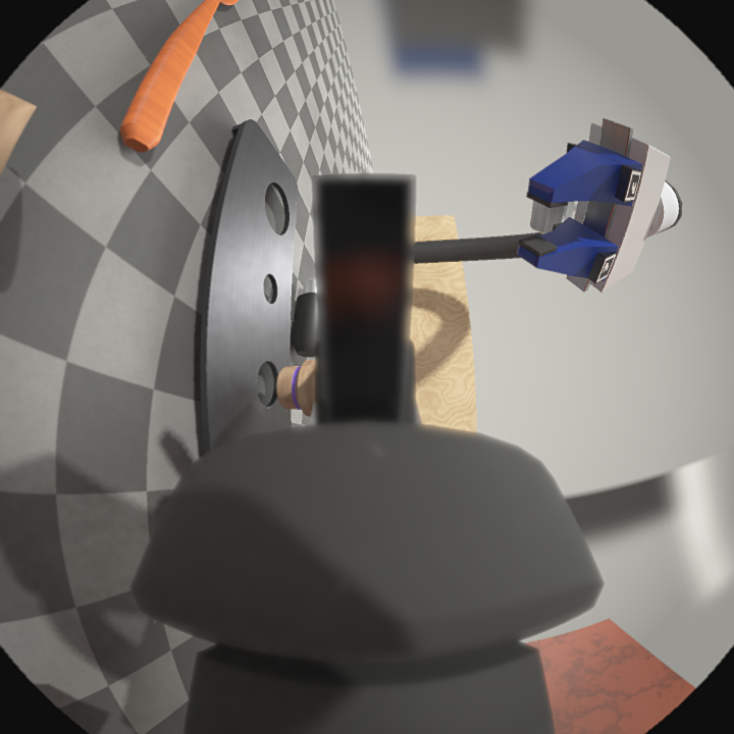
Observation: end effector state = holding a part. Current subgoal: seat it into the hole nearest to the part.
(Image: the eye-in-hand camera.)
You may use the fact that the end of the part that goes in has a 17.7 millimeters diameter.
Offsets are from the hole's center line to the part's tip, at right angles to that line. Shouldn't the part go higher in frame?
Yes
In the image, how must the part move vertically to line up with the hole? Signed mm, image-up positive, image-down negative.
+1.3 mm
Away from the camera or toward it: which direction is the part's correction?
Away from the camera.
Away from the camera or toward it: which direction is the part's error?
Toward the camera.
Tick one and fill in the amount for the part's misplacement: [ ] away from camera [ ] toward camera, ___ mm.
Toward camera, 4.2 mm
